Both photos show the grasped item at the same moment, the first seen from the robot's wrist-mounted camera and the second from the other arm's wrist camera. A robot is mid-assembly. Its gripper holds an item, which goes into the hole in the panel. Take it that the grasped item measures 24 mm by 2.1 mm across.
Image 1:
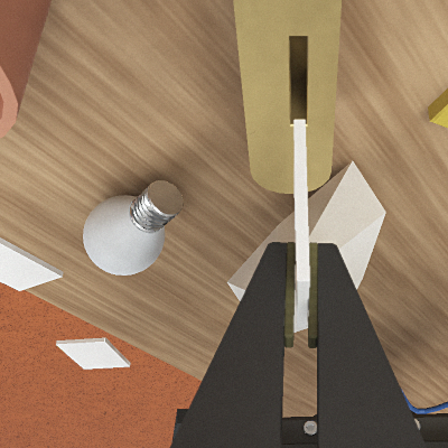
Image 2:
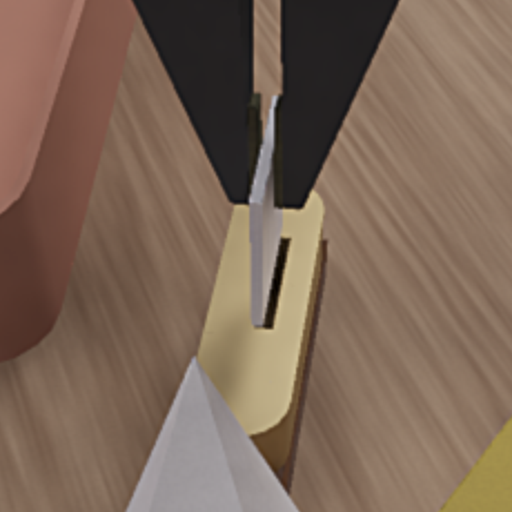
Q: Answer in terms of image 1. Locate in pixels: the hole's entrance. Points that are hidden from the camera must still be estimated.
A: [298, 84]
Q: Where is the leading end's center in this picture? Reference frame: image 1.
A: [299, 153]
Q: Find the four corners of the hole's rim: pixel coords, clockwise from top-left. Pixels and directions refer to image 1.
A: [289, 36], [307, 36], [306, 125], [290, 125]
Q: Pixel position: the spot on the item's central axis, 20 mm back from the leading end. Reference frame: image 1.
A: [301, 244]
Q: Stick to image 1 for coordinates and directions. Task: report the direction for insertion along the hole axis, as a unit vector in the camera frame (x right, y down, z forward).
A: [0.02, -0.82, 0.57]
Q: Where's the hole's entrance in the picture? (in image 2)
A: [273, 280]
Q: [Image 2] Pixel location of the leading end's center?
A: [267, 275]
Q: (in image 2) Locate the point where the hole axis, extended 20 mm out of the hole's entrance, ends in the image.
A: [273, 203]
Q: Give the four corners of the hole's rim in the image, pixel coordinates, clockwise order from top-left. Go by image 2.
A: [274, 236], [290, 237], [272, 329], [255, 327]
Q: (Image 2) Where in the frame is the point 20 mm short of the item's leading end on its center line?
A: [267, 199]
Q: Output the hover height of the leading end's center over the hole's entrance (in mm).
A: 10
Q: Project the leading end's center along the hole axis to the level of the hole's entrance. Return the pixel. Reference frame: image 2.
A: [267, 313]
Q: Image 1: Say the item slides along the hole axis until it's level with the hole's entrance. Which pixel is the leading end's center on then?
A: [299, 113]
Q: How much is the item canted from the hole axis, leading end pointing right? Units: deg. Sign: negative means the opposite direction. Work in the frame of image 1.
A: -1.2
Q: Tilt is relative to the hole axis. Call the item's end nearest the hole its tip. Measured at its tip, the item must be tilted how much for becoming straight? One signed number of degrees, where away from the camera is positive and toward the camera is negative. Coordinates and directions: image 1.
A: +5.4°
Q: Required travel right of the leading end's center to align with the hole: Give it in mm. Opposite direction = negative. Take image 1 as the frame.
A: 0
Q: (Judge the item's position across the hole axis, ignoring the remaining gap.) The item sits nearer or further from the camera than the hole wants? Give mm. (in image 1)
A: Further, 9 mm.
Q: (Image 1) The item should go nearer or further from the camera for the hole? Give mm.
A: Nearer, 9 mm.
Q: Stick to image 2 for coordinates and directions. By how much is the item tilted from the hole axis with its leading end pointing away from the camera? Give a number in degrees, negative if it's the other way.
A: 5.5
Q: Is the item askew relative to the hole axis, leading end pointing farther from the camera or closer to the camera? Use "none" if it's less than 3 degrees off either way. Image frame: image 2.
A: farther
